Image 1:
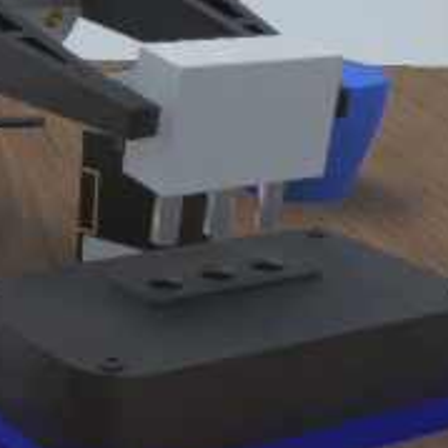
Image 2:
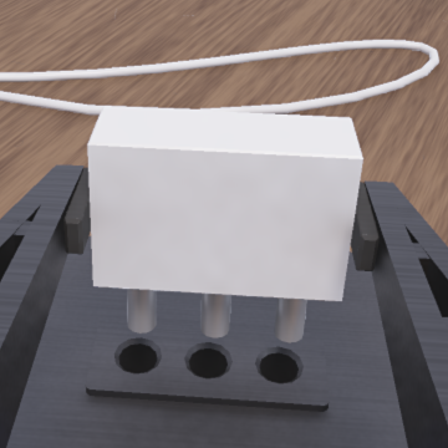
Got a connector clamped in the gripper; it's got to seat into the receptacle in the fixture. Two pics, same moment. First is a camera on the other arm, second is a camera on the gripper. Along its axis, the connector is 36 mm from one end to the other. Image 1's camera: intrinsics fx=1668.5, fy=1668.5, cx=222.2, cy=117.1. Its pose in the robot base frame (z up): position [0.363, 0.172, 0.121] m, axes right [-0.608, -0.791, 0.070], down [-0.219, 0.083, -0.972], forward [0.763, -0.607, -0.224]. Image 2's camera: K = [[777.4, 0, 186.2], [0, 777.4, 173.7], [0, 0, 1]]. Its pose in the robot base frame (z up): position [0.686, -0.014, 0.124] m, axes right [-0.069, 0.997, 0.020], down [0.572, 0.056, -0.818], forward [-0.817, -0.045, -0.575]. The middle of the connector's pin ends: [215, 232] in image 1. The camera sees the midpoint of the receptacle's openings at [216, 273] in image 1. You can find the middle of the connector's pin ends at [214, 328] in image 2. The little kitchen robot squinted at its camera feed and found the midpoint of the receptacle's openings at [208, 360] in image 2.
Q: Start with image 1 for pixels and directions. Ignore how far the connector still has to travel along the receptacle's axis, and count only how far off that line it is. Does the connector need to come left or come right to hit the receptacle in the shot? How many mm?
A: Right, 0.8 mm
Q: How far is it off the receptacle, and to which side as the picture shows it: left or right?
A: 0.8 mm to the left
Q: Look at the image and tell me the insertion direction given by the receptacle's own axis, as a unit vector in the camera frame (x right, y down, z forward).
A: [-0.07, 0.97, 0.22]
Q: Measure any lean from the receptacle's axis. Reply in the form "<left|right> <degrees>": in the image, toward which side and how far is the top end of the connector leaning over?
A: right 4
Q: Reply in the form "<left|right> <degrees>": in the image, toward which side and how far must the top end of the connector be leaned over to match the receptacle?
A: left 4
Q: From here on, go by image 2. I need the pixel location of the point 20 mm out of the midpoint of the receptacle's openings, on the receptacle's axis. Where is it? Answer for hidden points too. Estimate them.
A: [213, 272]
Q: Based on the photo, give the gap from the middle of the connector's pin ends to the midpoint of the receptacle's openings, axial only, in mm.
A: 8.0
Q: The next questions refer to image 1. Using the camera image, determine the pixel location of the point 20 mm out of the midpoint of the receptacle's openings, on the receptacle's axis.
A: [224, 170]
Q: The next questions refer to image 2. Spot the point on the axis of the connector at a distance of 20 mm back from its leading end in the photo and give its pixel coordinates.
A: [220, 224]
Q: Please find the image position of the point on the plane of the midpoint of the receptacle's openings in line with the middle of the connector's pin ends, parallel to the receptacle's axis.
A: [212, 361]
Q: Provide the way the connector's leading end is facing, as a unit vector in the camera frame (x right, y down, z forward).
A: [-0.02, 0.88, 0.48]
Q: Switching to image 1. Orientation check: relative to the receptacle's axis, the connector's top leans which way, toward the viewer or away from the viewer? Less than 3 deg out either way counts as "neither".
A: toward
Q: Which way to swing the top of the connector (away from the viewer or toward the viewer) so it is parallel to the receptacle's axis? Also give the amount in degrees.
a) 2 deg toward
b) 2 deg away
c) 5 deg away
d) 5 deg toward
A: c
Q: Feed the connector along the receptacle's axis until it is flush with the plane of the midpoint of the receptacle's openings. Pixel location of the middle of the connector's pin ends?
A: [212, 273]
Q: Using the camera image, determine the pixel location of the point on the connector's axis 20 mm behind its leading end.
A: [231, 131]
